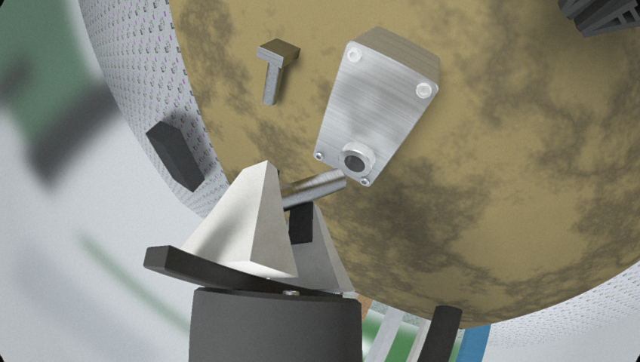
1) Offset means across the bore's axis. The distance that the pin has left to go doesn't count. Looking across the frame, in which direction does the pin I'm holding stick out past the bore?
To the left.
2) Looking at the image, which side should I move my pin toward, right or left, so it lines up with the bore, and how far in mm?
Right, 2.5 mm
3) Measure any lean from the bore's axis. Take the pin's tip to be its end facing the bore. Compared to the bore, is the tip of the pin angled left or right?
Right.
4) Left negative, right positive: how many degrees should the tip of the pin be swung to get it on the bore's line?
-32°
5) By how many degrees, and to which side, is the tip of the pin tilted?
32° to the right
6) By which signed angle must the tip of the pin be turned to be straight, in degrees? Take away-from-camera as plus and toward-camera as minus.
-5°
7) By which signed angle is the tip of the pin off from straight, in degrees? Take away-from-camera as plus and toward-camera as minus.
+5°
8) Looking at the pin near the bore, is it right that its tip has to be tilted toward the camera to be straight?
Yes
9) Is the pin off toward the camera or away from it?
away
